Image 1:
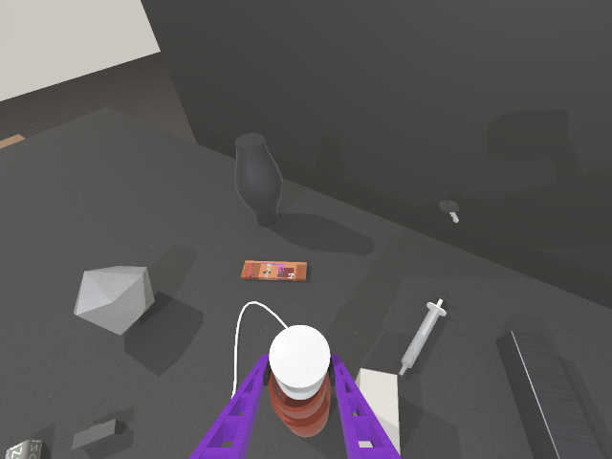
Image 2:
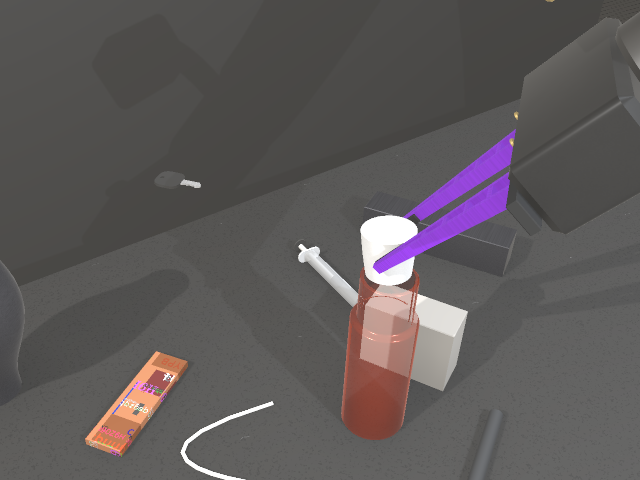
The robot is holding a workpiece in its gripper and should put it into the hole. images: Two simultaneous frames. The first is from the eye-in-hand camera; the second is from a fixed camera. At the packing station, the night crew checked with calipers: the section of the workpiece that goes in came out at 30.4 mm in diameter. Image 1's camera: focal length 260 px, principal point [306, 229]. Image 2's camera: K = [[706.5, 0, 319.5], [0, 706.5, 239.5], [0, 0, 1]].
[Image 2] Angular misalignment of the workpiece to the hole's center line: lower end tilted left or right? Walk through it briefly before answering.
Lower end at [388, 271]
20 mm back along its center line: [388, 242]
If it were straight, that would be at [391, 244]
The difference has a component of 3.2 px left
At about 1.76 px/mm, that's 3.2 / 1.76 = 1.8 mm
Its top leans asin(1.8 / 20) = 5° that way, so its lower end points right
Answer: Right

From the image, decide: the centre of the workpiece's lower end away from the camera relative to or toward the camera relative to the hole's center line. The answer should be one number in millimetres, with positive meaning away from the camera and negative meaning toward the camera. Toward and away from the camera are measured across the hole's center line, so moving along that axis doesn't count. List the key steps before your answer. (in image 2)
Image 2: lower end at [388, 271], hole at [389, 276]
Image 1: lower end at [300, 373], hole at [296, 377]
Let g be the gap along the axis, d the offset away from image 2's camera, and s the offset to the right in image 2
s ≈ -1.2 mm
In image 2 it looks 2.8 mm out along the axis: 0.78 g + 0.62 d = 2.8
In image 1 it looks 2.7 mm across the axis (right is positive): 0.98 d - 0.21 s = 2.7
Solving: g = 1.6 mm, d = 2.5 mm
Answer: +2.5
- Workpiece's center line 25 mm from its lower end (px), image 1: [299, 356]
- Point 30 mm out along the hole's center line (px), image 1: [292, 362]
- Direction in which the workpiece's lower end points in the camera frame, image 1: [0.00, 0.74, 0.67]
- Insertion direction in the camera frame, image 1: [0.05, 0.67, 0.74]
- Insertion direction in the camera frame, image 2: [-0.04, 0.81, 0.59]
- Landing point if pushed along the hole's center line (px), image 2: [388, 273]
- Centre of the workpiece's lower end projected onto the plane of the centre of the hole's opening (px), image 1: [300, 374]

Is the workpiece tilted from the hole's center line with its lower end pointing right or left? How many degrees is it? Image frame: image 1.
Left, 3°

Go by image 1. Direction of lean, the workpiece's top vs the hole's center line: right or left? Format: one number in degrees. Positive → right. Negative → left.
+3
